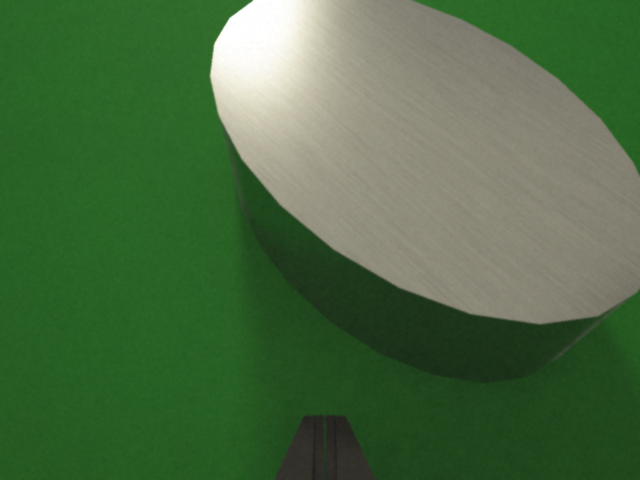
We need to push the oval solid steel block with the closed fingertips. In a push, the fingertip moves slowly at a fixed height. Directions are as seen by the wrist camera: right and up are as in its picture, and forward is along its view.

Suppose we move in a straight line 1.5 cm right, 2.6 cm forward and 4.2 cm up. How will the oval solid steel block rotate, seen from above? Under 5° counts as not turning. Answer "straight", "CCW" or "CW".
straight
